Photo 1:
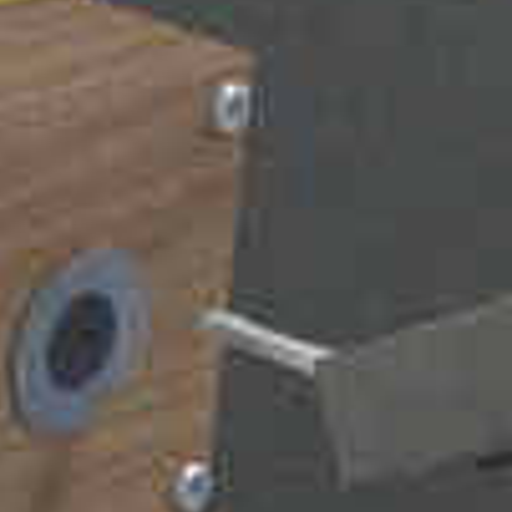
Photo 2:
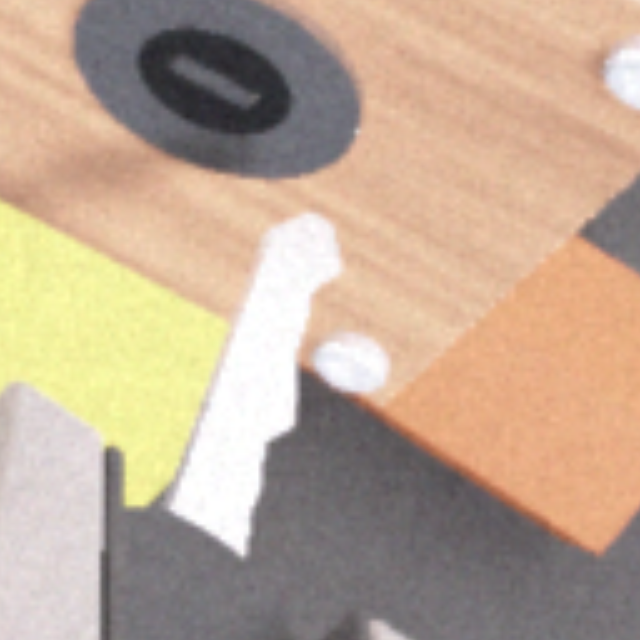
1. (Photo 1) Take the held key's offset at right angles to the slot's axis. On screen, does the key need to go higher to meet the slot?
No
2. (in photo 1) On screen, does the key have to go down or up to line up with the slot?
Down
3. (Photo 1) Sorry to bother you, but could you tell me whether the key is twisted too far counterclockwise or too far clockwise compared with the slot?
Clockwise
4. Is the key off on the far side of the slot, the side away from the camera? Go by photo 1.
Yes
